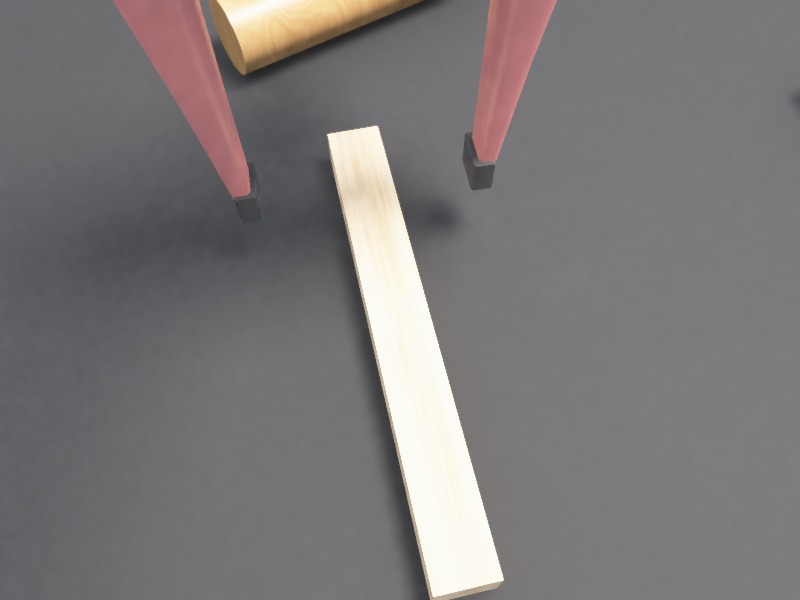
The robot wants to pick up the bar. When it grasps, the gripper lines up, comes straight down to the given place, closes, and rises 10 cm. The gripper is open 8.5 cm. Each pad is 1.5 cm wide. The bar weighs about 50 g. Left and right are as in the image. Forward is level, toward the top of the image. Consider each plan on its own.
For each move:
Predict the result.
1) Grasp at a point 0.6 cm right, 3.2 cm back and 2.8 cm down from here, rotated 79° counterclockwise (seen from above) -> A finger hits the bar on the way in.
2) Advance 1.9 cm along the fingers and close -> It's held firmly, and lifts cleanly.
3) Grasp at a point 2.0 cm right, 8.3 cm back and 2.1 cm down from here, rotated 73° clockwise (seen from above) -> A finger hits the bar on the way in.
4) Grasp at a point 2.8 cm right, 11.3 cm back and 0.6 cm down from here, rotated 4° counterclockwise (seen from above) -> The fingers miss it, and close on air.
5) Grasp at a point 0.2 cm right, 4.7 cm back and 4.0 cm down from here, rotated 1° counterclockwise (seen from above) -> A finger hits the table on the way in.
